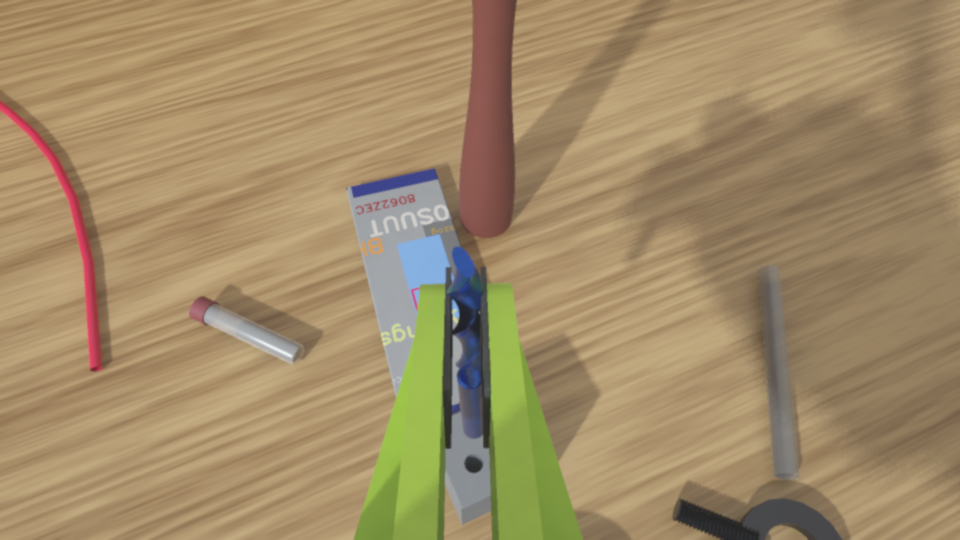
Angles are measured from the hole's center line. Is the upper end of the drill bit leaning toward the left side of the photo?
Yes
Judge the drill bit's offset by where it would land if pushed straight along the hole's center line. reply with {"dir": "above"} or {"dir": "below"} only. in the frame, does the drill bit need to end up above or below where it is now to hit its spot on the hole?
{"dir": "above"}
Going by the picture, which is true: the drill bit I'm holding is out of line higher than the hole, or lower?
lower
